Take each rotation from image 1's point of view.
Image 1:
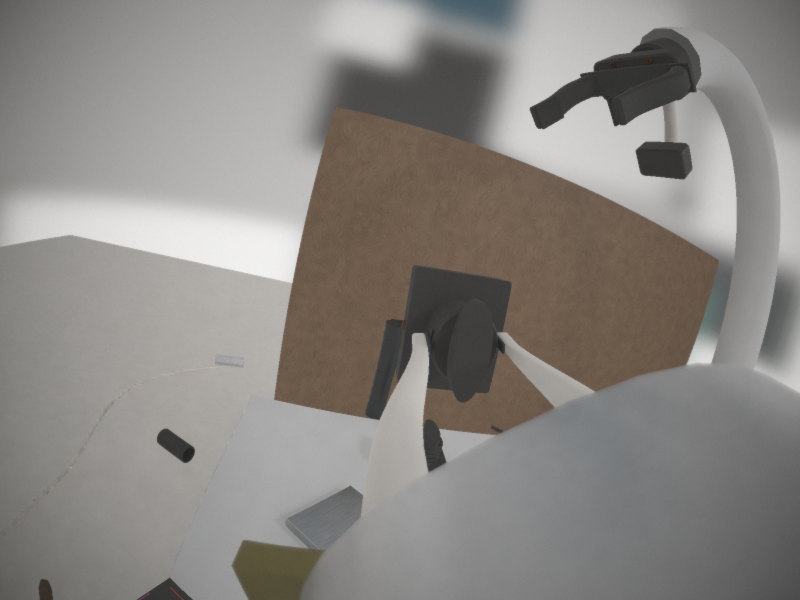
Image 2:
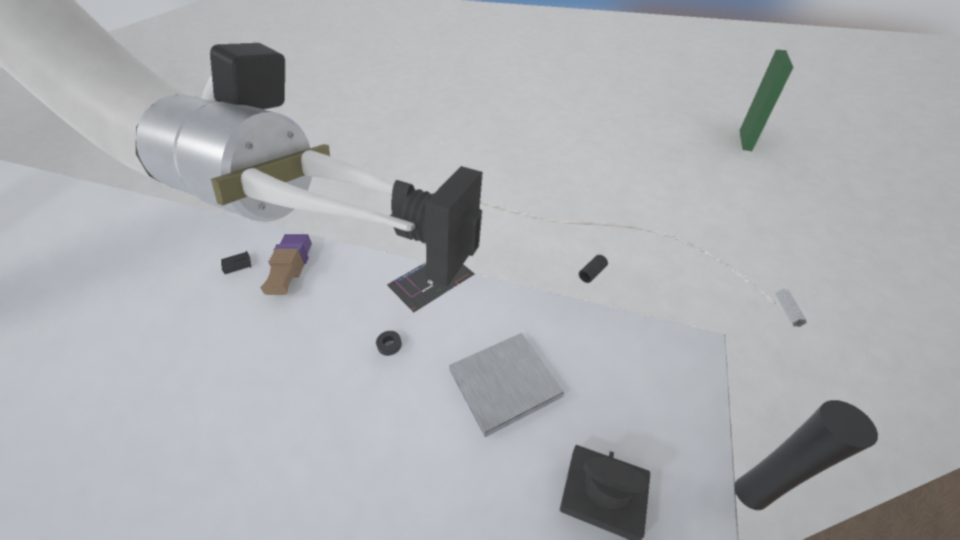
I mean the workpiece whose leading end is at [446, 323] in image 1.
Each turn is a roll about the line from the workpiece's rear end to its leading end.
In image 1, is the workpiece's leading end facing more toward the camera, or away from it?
away
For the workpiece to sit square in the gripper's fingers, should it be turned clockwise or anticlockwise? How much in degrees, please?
anticlockwise, 9°
